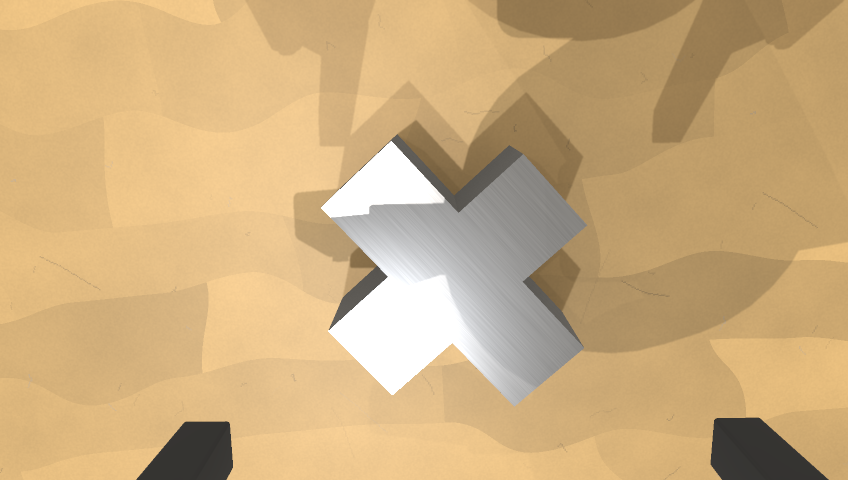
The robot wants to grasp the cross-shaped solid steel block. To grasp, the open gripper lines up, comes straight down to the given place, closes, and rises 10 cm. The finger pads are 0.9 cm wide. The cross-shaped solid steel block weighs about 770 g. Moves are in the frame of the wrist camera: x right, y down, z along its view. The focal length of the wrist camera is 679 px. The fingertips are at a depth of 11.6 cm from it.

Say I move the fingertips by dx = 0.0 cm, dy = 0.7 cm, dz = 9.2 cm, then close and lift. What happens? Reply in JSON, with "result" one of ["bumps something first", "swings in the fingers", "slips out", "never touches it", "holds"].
{"result": "slips out"}

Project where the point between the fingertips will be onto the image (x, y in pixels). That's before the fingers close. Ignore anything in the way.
(448, 376)
